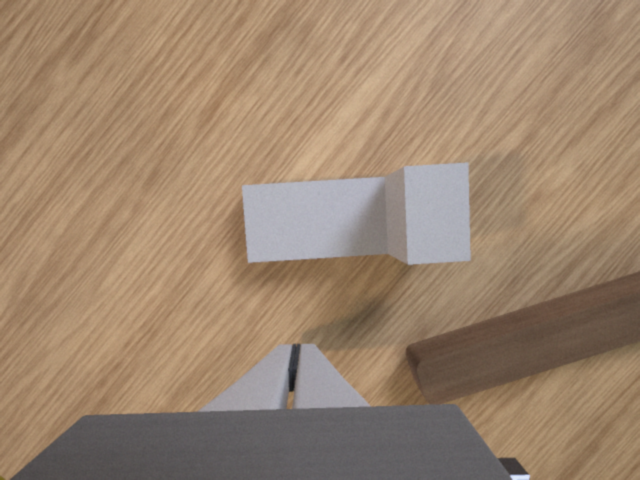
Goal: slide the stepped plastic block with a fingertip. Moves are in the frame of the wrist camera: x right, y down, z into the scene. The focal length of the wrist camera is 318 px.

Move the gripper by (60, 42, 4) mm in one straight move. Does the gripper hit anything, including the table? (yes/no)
no

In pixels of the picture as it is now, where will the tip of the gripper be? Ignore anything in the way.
(425, 440)

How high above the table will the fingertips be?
9 mm
